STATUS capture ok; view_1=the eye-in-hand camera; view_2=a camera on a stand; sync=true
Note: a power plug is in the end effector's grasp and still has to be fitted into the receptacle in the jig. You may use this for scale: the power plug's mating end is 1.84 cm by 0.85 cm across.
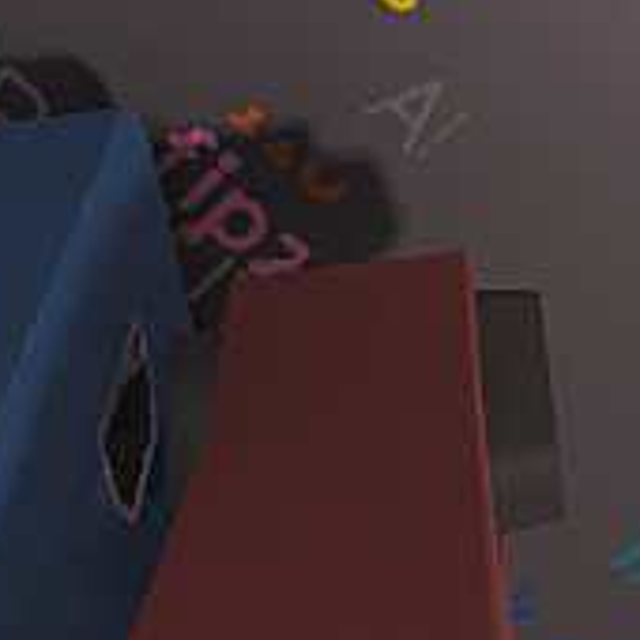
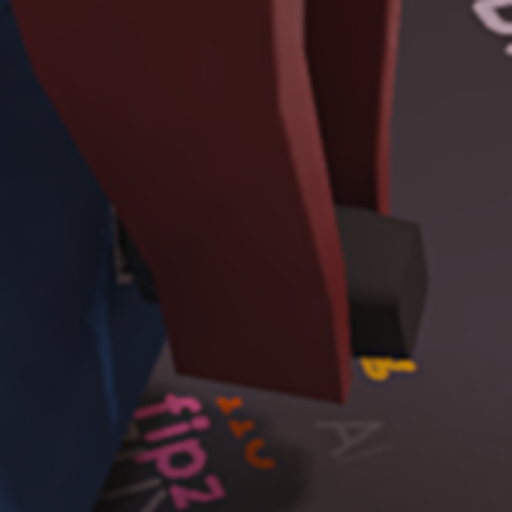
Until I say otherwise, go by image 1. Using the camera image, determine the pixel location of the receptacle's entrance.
(131, 426)
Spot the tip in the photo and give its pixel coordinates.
(176, 445)
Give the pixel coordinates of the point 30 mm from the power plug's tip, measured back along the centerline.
(507, 408)
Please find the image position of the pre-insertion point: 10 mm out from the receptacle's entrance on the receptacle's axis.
(243, 413)
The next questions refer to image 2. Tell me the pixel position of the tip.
(141, 249)
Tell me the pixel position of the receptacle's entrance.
(128, 211)
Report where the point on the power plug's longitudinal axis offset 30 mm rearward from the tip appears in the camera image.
(381, 288)
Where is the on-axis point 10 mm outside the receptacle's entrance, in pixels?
(205, 223)
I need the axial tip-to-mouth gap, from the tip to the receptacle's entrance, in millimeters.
3 mm
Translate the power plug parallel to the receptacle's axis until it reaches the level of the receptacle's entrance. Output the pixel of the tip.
(119, 246)
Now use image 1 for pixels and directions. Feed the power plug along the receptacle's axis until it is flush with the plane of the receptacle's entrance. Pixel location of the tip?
(145, 449)
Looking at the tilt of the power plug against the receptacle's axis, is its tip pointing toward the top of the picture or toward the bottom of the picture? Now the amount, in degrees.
0 degrees
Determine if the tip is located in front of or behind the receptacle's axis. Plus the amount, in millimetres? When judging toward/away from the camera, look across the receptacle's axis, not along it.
Behind, 4 mm
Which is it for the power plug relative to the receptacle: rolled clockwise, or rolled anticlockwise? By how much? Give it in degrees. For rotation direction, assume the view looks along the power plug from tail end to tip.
Anticlockwise, 24 degrees
